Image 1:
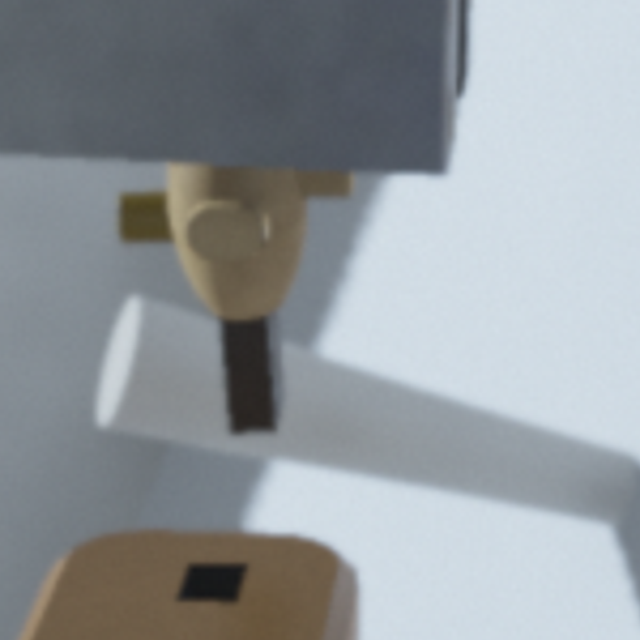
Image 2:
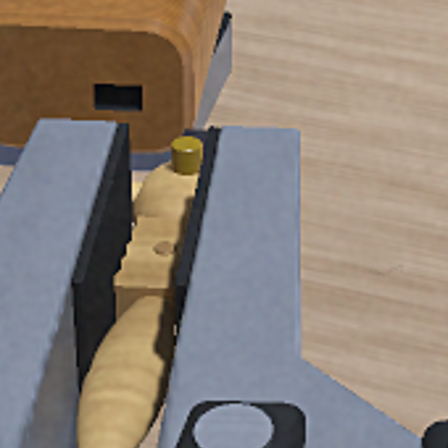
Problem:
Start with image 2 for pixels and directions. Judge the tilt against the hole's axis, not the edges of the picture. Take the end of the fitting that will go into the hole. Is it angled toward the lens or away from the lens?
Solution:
Away from the lens
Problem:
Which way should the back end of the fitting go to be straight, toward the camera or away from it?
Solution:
Away from the camera, by 3°.
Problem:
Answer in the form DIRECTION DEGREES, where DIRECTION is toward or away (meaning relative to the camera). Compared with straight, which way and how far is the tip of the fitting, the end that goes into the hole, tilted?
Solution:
away 3
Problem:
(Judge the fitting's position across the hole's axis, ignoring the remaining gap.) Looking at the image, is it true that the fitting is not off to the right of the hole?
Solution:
No
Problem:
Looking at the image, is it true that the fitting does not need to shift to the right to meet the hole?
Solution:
Yes
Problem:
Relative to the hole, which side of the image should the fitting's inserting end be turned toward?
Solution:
Left
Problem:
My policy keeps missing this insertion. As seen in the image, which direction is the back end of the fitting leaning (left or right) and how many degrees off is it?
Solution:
Left, 2 degrees
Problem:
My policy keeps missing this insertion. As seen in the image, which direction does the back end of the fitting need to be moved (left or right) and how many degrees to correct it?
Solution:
Right, 2 degrees
